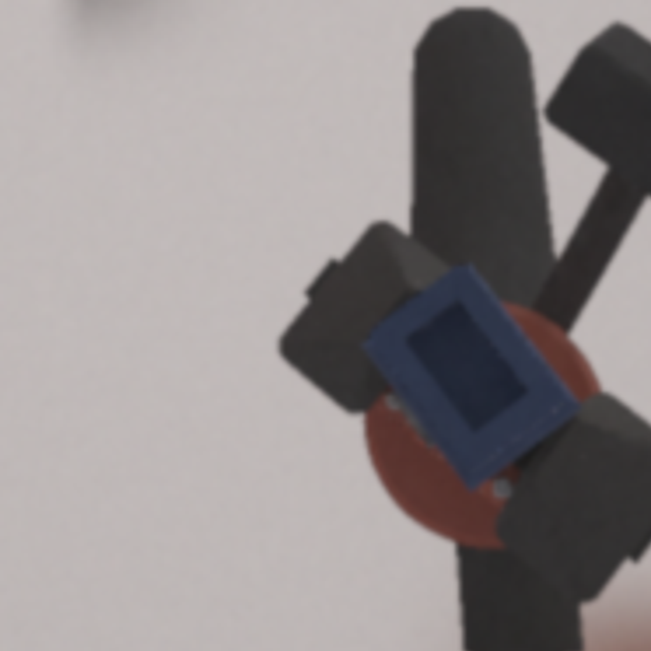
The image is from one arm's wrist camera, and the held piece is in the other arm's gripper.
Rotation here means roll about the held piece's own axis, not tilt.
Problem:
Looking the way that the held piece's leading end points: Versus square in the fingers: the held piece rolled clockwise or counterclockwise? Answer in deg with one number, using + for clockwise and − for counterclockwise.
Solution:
-14
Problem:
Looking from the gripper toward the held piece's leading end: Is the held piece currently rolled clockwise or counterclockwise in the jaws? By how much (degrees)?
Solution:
Counterclockwise, 14°
